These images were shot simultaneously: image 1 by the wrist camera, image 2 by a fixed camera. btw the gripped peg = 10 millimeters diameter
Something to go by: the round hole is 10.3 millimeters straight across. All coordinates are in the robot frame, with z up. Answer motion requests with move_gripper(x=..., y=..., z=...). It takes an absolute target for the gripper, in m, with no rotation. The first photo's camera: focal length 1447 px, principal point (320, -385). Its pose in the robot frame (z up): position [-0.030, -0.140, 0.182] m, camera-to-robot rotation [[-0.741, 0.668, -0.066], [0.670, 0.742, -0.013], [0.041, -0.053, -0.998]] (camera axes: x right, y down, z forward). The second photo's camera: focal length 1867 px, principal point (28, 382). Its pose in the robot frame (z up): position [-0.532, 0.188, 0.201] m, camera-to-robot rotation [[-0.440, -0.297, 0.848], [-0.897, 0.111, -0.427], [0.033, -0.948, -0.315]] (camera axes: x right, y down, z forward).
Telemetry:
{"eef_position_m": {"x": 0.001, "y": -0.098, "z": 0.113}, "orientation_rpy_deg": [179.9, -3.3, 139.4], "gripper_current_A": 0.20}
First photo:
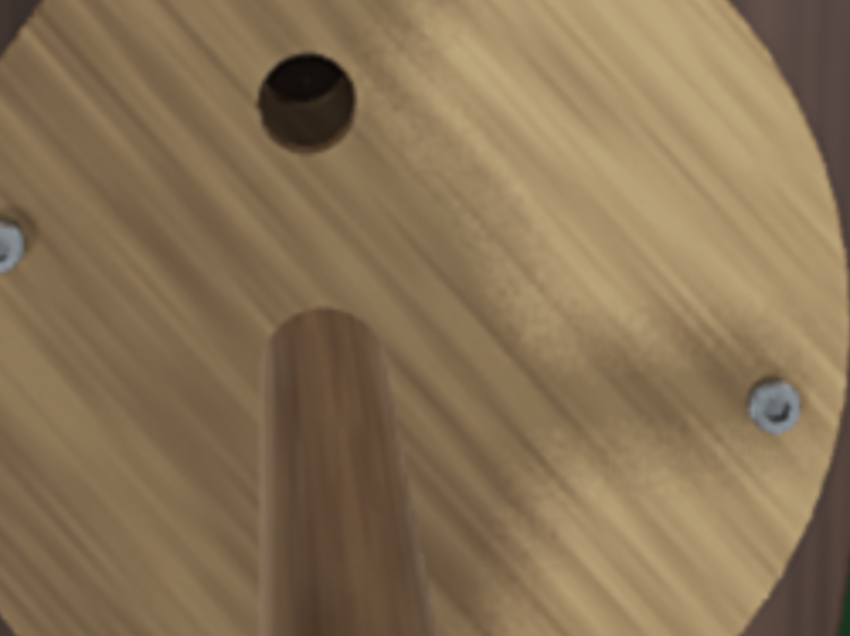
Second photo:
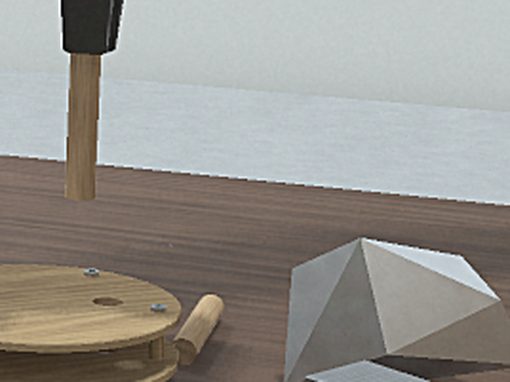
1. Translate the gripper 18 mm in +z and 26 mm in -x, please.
move_gripper(x=-0.025, y=-0.098, z=0.131)

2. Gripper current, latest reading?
0.20 A
